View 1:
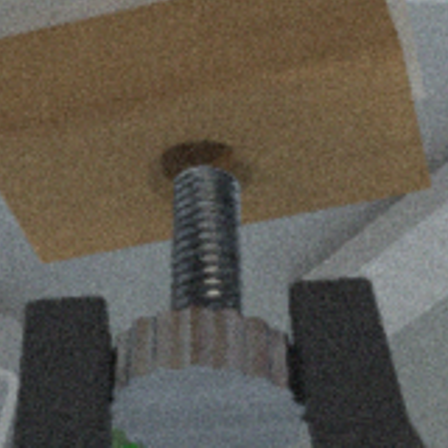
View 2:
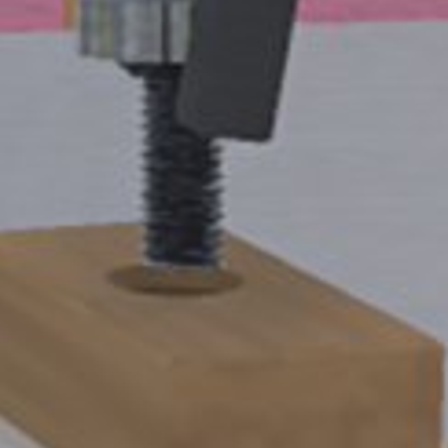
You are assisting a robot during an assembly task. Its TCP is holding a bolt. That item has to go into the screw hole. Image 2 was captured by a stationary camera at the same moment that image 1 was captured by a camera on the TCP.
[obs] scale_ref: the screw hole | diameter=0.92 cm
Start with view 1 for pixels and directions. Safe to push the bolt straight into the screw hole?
No. Swing the bolt's back end 6° right, pivoting on its tip. Move the bolt 0.7 mm left. Then push it straight in.
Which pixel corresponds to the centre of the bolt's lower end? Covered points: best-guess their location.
[206, 184]
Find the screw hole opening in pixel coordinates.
[199, 175]
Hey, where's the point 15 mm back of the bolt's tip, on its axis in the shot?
[206, 310]
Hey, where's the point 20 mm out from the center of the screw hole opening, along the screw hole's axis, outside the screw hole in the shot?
[217, 346]
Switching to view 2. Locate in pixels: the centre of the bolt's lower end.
[181, 264]
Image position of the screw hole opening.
[174, 279]
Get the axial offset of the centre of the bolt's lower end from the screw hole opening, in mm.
1.6 mm
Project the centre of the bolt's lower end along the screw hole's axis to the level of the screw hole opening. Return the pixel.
[181, 281]
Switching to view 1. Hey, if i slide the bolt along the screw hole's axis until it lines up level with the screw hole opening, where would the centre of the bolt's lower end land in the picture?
[205, 172]
